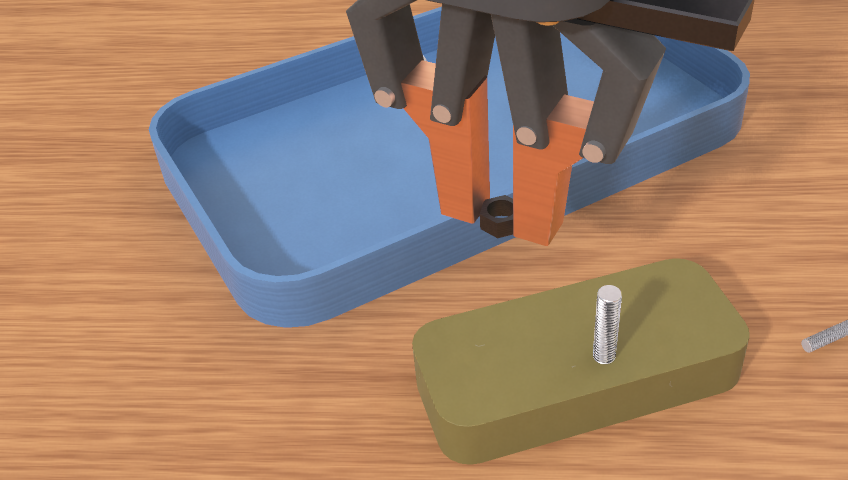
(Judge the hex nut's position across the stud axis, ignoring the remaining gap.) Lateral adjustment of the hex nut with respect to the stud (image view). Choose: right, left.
Right

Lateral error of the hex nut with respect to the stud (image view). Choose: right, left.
Left

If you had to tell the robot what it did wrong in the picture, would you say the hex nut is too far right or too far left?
I'd say it's too far left.

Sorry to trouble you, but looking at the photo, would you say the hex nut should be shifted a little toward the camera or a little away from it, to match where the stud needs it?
toward

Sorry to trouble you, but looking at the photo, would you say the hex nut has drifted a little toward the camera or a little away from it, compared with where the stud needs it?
away
